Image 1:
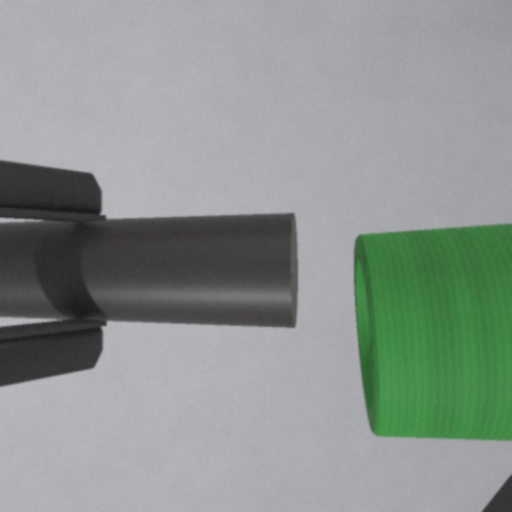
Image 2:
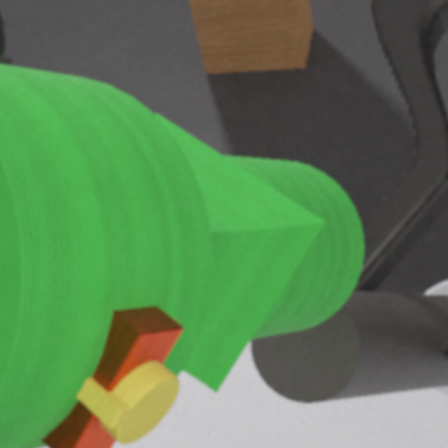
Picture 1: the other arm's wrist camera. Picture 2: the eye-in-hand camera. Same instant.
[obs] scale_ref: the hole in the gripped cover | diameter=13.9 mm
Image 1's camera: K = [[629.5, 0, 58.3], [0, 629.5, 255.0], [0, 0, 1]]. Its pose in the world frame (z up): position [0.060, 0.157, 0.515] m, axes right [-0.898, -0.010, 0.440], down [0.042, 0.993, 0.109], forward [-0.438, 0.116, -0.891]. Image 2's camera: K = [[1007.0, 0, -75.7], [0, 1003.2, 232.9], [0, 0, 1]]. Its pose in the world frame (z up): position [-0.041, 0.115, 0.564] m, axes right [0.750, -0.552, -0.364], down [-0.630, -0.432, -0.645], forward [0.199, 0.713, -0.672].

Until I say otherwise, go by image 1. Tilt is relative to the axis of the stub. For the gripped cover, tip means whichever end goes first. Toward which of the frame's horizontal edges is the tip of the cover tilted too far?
Toward the bottom edge
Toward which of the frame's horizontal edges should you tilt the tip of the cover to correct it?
Toward the top edge
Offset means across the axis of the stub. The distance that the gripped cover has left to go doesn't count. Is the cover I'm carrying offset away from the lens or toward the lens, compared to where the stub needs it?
It's offset toward the lens.
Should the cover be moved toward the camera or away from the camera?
away from the camera
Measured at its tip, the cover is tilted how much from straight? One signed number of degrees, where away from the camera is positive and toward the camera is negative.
-2°
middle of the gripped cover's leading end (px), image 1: (363, 333)
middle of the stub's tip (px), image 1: (294, 270)
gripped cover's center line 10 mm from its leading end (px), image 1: (489, 330)
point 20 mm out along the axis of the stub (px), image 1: (511, 270)
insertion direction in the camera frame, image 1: [-0.91, 0.01, 0.40]
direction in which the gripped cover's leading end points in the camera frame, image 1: [-0.93, 0.07, 0.36]
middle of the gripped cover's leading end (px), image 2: (278, 246)
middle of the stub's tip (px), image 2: (302, 346)
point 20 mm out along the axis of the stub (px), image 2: (207, 349)
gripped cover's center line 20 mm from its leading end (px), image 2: (180, 250)
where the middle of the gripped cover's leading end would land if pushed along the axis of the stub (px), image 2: (306, 249)
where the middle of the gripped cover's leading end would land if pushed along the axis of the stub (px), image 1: (289, 330)
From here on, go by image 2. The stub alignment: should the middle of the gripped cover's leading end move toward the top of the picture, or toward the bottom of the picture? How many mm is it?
down, 11 mm
